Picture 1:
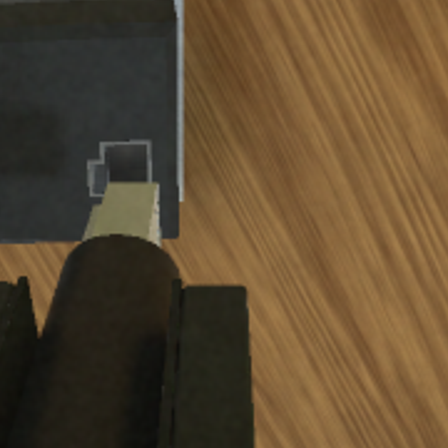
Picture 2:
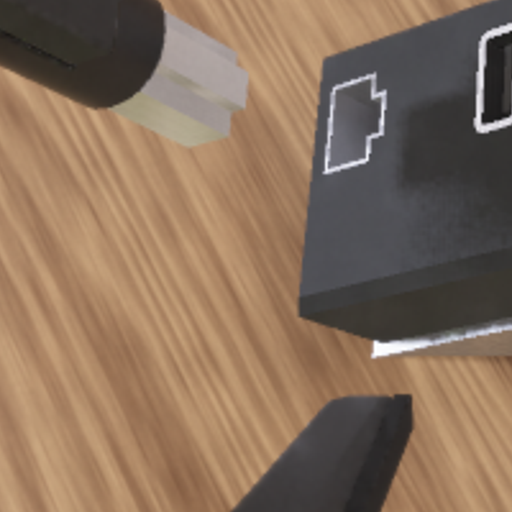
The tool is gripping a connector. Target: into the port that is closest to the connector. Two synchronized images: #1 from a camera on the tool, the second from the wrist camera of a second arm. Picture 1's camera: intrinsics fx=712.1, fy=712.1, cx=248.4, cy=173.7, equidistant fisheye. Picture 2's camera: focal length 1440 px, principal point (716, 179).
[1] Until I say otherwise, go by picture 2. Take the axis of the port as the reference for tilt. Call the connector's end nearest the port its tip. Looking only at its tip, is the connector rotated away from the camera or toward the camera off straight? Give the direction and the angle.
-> Away from the camera, 6°
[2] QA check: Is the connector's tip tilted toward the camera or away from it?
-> The tip is tilted 6° away from the camera.
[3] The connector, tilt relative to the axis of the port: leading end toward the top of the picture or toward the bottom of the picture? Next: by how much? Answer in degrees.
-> Down, 3°
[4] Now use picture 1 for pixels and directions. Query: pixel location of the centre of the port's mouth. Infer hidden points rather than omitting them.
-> (126, 177)
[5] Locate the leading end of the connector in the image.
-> (135, 220)
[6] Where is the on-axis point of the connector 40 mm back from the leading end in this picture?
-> (92, 444)
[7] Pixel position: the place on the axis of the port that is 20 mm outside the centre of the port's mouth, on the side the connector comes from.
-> (125, 243)
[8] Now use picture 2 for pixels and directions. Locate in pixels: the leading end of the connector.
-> (214, 100)
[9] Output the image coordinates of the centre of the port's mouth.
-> (350, 123)
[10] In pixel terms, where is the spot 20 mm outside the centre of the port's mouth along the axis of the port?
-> (236, 68)
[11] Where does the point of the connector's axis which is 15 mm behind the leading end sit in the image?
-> (122, 52)
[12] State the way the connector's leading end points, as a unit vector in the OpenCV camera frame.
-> [0.42, 0.33, 0.84]
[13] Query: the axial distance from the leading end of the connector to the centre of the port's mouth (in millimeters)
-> 21.5 mm
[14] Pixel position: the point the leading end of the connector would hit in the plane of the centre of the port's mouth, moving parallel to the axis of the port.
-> (339, 157)
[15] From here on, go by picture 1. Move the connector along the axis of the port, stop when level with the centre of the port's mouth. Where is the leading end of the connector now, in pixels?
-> (134, 151)
